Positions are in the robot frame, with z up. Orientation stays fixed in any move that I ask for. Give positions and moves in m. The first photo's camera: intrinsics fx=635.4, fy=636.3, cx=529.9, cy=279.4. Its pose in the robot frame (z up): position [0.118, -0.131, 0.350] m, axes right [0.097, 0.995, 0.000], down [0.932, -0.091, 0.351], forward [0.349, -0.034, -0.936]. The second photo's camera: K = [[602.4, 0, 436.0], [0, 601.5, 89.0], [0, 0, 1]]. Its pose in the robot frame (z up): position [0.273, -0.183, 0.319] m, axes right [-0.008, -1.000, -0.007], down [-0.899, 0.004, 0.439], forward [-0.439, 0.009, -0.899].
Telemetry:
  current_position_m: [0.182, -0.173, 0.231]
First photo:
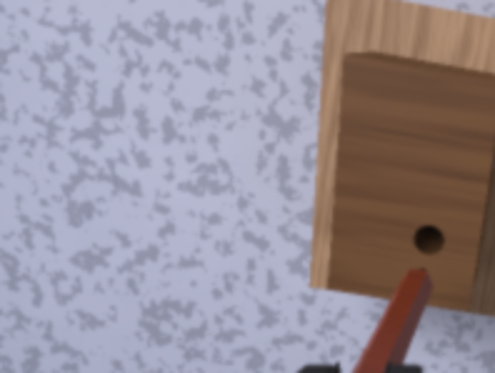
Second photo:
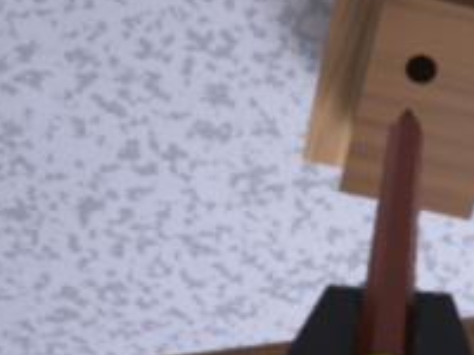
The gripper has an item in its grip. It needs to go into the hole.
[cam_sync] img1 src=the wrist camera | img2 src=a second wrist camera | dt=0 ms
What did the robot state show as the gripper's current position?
[0.182, -0.173, 0.231]

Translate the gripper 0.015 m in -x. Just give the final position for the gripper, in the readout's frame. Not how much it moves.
[0.167, -0.173, 0.231]

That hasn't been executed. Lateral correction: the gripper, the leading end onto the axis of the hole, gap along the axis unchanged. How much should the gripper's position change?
[-0.001, -0.003, 0.000]
